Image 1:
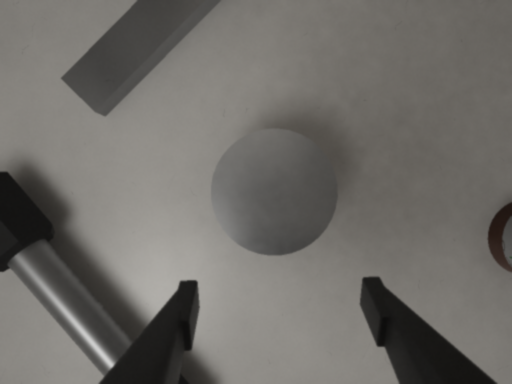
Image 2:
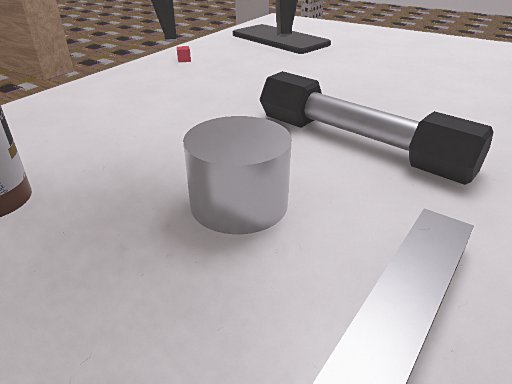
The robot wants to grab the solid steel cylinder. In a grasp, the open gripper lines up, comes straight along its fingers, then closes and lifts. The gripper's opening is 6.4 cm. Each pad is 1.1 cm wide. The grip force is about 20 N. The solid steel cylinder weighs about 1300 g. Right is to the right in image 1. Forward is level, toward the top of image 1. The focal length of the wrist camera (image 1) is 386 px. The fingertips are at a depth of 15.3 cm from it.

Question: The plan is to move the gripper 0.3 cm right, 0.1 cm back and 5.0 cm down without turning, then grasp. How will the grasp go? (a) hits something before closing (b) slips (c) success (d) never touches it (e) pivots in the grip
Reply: d

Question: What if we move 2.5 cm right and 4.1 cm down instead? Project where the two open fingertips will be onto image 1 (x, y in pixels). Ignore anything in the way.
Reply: (260, 269) and (387, 267)

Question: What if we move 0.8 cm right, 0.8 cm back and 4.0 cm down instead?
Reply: (226, 286) and (354, 284)

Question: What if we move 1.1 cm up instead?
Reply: (194, 303) and (368, 299)

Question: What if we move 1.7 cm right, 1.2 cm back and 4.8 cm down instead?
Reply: (244, 290) and (366, 287)
